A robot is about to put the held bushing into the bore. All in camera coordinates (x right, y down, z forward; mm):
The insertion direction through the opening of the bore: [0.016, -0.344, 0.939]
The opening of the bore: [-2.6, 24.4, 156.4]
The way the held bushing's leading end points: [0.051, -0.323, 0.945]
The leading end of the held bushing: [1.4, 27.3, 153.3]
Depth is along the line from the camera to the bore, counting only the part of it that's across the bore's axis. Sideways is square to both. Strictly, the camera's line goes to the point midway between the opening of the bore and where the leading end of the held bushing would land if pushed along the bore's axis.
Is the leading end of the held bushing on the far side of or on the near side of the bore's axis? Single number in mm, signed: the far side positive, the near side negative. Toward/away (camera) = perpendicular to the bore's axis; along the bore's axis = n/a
2

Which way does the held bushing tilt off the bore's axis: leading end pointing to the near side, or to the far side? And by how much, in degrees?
far side, 1 degree

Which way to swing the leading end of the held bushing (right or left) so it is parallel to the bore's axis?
left

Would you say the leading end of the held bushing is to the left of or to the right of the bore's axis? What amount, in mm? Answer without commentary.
right, 4 mm
